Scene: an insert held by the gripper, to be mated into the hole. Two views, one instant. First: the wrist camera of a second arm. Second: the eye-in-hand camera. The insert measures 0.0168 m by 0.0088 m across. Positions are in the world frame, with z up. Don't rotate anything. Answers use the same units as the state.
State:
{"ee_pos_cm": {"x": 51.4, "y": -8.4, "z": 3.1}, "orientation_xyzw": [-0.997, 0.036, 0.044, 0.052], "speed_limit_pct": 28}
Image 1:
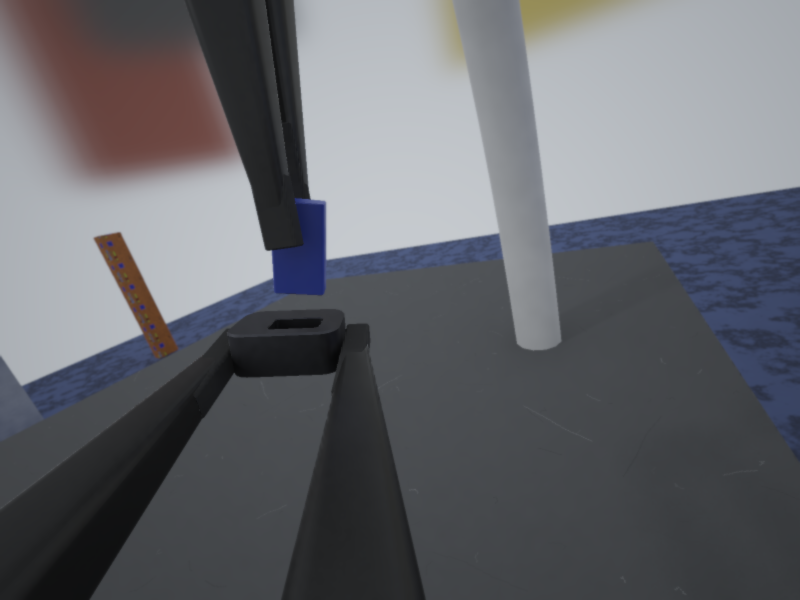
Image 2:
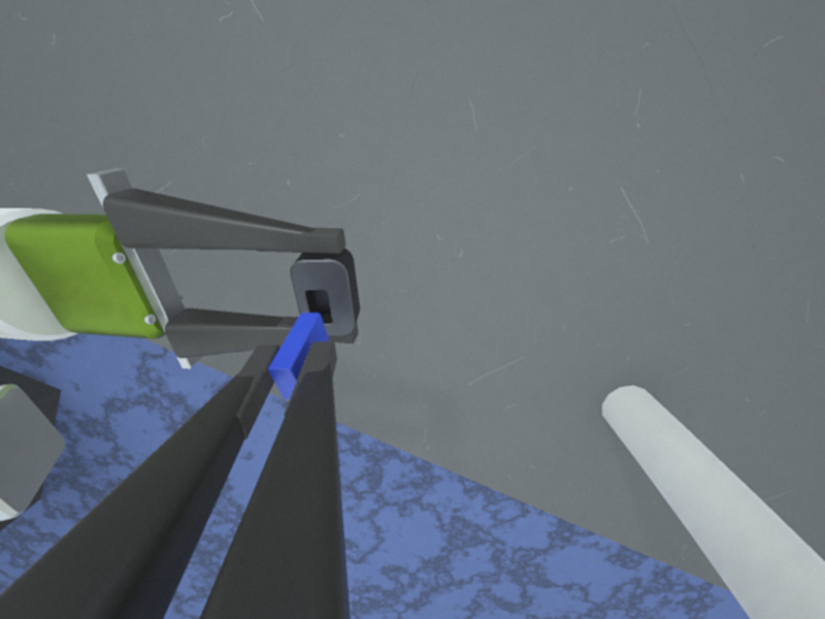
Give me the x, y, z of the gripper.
{"x": 51.4, "y": -8.4, "z": 3.1}
